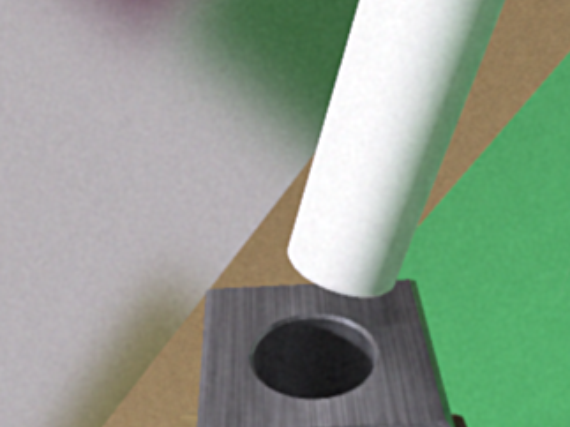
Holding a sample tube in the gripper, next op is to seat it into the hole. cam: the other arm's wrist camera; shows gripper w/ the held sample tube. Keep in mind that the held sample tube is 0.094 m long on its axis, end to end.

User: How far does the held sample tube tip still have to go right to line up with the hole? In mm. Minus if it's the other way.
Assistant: -3.9

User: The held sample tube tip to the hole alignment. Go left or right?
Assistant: Left

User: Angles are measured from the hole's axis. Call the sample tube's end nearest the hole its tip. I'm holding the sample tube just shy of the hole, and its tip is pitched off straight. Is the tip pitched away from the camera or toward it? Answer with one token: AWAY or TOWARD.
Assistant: TOWARD

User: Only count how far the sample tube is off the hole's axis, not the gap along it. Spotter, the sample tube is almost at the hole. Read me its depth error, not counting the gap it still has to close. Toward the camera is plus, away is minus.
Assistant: -14.0 mm

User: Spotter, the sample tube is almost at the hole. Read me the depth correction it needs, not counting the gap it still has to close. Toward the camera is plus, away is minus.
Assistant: +14.0 mm

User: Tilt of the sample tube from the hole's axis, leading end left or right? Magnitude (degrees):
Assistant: Left, 17°

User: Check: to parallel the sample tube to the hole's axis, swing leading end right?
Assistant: Yes

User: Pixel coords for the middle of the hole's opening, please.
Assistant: (313, 353)

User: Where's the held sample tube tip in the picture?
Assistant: (339, 272)

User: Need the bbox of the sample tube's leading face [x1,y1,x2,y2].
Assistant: [292, 248, 386, 297]

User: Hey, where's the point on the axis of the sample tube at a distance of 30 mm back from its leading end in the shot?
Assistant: (409, 66)

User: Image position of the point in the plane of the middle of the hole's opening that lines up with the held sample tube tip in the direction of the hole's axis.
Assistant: (339, 295)

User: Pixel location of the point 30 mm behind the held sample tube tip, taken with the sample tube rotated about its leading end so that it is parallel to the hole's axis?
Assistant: (342, 68)

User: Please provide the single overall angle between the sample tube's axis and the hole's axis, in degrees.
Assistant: 21°
